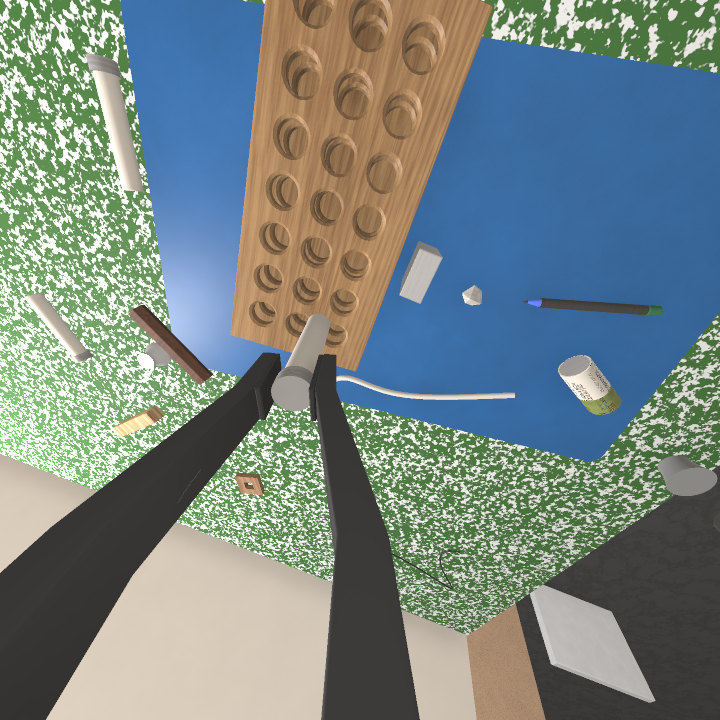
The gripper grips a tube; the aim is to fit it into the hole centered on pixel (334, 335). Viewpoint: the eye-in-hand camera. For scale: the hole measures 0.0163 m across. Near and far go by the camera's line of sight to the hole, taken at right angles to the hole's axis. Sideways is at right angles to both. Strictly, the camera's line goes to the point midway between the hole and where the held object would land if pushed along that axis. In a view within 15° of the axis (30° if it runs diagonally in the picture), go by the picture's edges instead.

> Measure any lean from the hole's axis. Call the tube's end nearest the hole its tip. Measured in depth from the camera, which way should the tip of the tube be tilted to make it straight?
Toward the camera
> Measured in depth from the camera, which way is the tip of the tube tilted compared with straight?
Away from the camera
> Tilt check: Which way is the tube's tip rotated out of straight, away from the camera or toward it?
The tip is rotated 2° away from the camera.
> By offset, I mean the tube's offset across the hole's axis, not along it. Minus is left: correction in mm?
12.6 mm
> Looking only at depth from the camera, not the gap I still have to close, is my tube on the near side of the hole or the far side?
It's on the near side.
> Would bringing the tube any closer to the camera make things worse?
Yes
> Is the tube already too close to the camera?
Yes
